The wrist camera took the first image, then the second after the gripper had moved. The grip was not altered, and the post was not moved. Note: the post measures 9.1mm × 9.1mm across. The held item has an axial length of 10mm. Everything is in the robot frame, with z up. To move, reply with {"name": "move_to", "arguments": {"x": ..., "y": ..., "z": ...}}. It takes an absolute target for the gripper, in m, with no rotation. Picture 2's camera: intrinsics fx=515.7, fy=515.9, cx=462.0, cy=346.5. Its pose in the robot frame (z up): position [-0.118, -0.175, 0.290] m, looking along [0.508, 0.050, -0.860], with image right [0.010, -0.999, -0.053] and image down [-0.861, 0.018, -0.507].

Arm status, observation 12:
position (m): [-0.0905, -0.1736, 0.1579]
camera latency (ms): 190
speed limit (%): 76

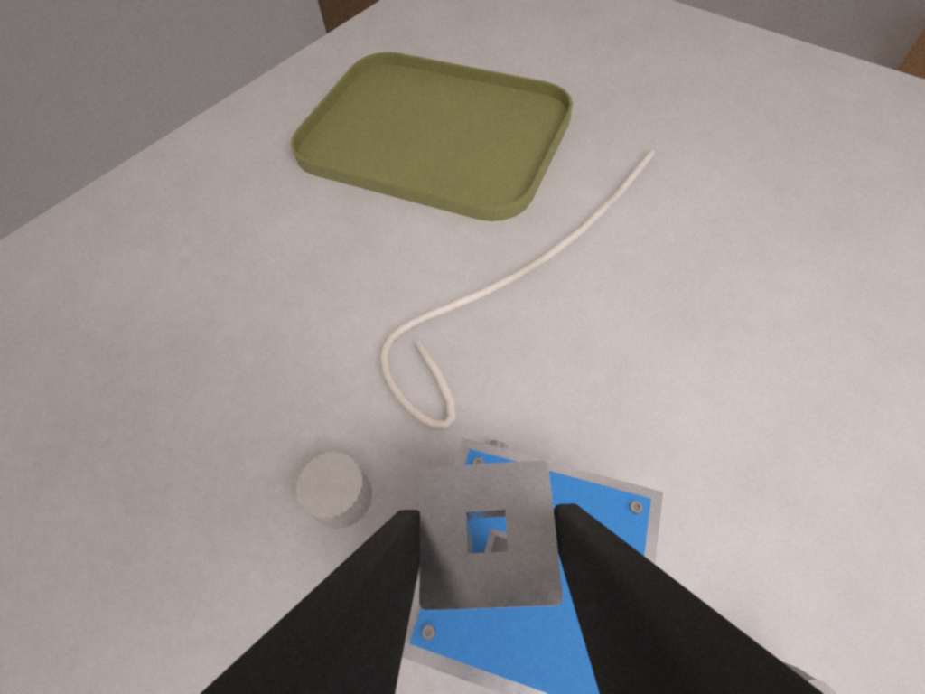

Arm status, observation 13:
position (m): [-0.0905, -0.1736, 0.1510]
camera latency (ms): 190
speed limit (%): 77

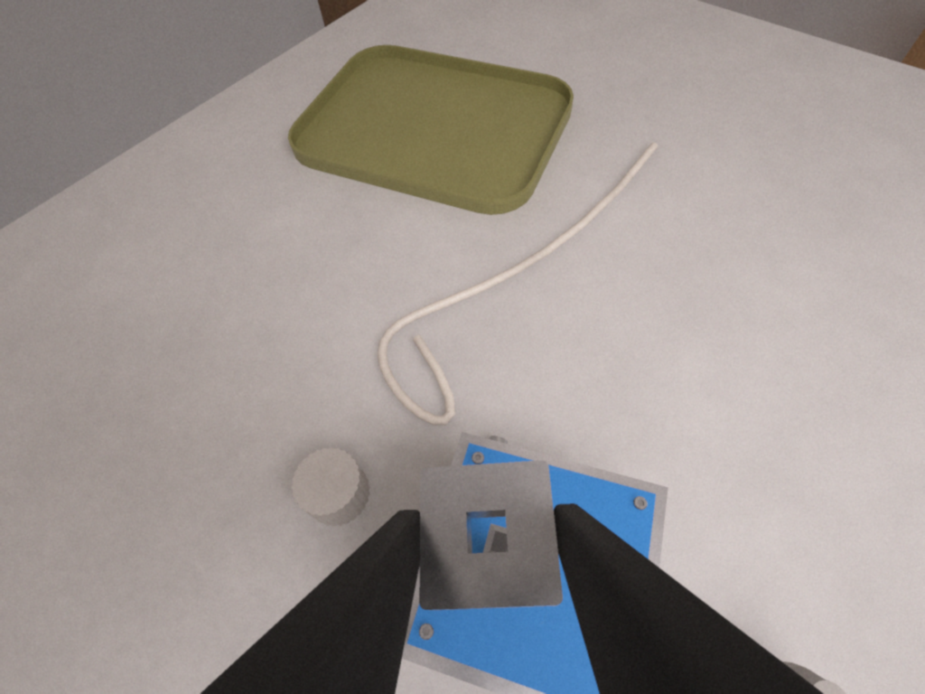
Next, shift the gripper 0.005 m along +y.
{"name": "move_to", "arguments": {"x": -0.0905, "y": -0.1686, "z": 0.1510}}

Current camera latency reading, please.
190 ms
